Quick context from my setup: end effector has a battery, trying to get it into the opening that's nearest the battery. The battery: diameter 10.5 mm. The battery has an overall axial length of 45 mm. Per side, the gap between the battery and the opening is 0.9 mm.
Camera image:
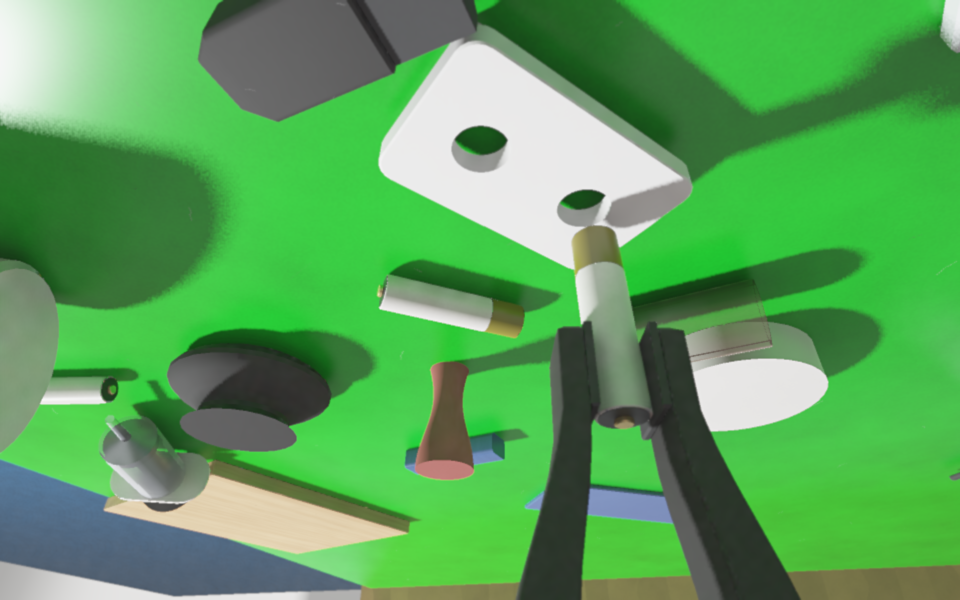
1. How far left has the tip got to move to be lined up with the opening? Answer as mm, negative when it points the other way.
1.4
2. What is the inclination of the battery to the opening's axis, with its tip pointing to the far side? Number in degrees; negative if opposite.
0
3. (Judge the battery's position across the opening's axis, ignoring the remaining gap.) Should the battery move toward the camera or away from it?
toward
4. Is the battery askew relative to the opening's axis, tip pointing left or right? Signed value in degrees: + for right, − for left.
-1
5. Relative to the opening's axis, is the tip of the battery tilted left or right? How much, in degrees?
1 deg left
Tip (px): (593, 239)
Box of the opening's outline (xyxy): [556, 188, 610, 227]
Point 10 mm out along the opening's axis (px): (587, 241)
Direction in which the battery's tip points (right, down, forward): [-0.01, -0.81, 0.59]
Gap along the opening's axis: 5.1 mm
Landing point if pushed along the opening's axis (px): (591, 223)
